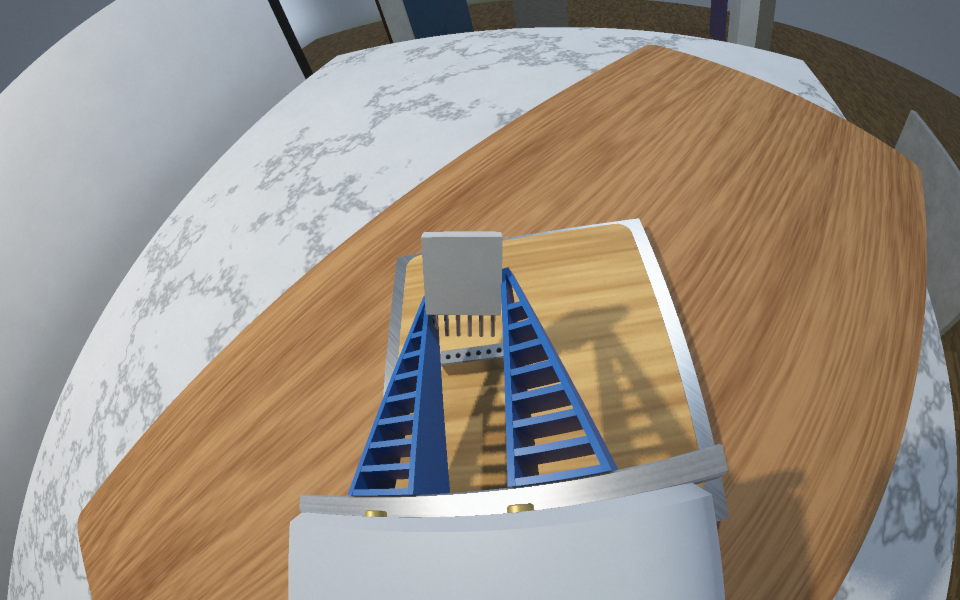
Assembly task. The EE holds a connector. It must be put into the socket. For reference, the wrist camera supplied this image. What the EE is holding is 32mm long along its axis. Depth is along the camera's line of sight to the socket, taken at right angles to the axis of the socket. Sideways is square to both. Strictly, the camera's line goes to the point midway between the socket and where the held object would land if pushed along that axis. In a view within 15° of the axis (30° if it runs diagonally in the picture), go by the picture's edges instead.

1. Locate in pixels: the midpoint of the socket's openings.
(473, 353)
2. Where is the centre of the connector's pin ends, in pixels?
(464, 335)
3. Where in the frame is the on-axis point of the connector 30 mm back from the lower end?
(462, 241)
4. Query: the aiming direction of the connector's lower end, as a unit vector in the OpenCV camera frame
[0.00, 0.90, 0.44]
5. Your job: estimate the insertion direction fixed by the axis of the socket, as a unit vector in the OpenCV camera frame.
[0.20, 0.56, 0.80]
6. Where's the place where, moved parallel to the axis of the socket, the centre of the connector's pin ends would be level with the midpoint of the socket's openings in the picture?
(473, 353)
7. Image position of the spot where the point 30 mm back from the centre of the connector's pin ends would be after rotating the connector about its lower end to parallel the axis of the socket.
(435, 276)
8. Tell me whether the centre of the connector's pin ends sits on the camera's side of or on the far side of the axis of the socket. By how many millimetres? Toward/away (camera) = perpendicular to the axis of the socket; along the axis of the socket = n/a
0 mm
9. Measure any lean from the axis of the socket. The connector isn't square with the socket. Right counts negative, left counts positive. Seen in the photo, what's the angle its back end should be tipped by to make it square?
21°
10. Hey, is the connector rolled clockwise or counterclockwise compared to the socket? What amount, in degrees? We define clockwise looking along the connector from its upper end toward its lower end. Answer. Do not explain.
0 degrees
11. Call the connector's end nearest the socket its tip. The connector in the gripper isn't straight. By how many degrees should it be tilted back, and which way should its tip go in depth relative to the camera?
24°, tip away from the camera
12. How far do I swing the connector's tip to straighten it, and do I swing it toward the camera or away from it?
24°, away from the camera
